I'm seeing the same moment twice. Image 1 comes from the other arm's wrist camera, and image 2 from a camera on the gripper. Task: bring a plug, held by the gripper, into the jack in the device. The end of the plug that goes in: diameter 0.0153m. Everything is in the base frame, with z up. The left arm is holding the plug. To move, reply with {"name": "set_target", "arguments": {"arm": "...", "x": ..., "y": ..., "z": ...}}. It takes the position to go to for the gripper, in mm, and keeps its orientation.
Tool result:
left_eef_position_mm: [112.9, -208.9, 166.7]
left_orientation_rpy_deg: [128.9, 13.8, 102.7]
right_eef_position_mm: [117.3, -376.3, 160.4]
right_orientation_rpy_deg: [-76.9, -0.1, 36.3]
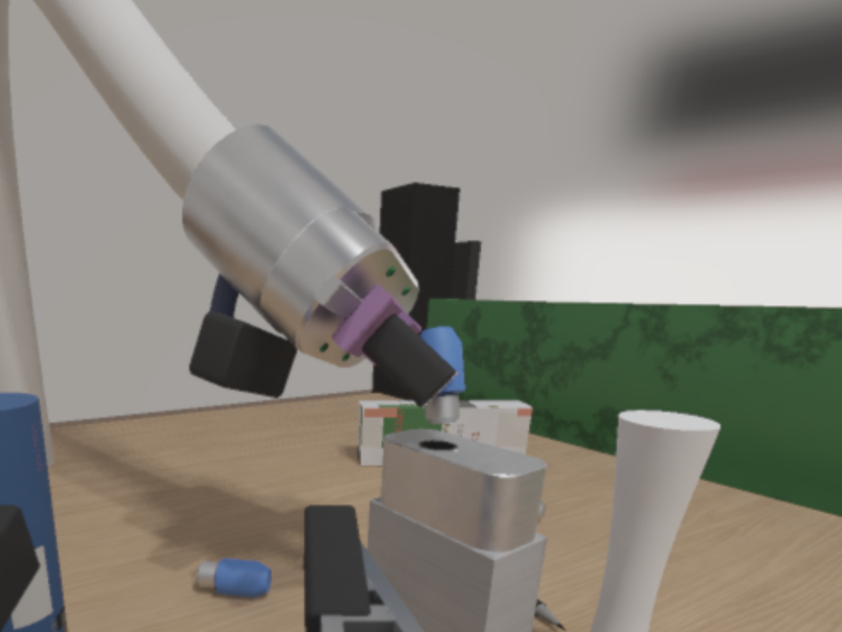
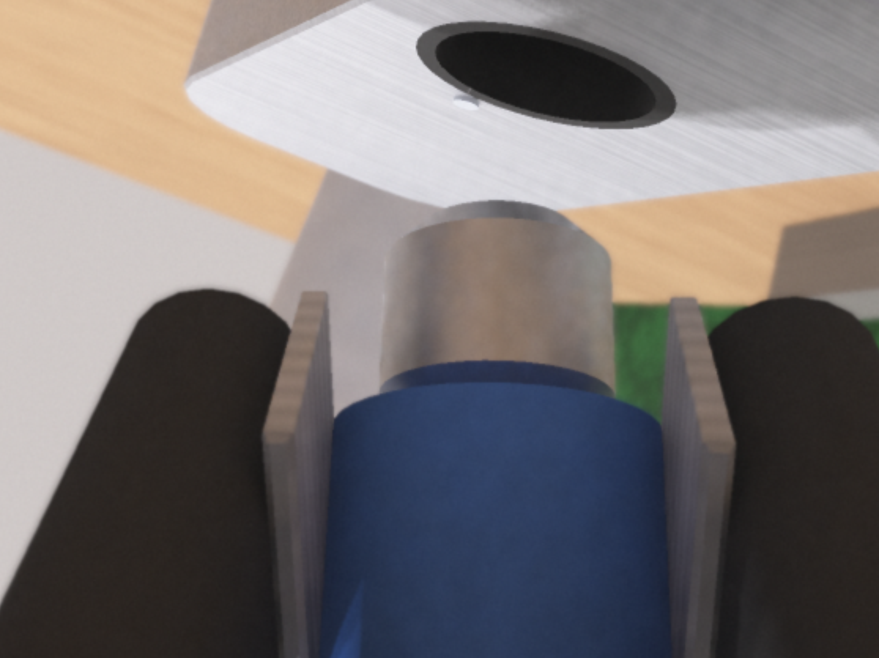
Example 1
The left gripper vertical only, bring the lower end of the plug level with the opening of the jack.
{"name": "set_target", "arguments": {"arm": "left", "x": 112.9, "y": -208.9, "z": 155.6}}
